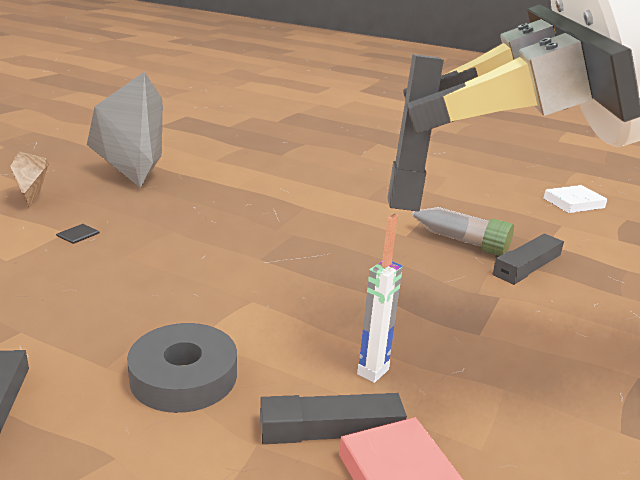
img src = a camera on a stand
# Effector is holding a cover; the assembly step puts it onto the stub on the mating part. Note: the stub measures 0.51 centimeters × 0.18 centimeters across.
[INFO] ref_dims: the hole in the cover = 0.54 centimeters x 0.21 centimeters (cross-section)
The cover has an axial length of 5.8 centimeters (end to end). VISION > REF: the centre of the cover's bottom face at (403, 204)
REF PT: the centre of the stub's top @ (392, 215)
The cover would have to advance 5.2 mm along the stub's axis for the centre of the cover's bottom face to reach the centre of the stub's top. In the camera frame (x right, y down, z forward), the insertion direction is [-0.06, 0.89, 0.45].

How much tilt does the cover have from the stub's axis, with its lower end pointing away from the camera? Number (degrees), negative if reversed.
-7.9
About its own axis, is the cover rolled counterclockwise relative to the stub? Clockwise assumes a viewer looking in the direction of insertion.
yes
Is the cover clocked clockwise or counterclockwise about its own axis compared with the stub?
counterclockwise
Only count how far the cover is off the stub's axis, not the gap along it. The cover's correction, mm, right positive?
-3.5 mm
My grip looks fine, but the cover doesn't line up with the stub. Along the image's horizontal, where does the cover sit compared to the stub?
To the right of it.
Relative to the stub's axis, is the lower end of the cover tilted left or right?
left
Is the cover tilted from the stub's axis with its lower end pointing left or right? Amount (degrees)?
left, 1.9 deg
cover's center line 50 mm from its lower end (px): (424, 77)
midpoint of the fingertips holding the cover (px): (408, 111)
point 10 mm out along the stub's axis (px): (395, 192)
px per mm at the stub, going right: 2.5
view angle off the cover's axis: 74.7 deg
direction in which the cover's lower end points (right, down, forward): [-0.12, 0.94, 0.33]
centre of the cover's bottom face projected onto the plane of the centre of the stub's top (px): (401, 216)
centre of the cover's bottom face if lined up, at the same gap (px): (394, 203)
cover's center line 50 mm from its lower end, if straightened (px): (419, 80)
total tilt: 8.1 deg
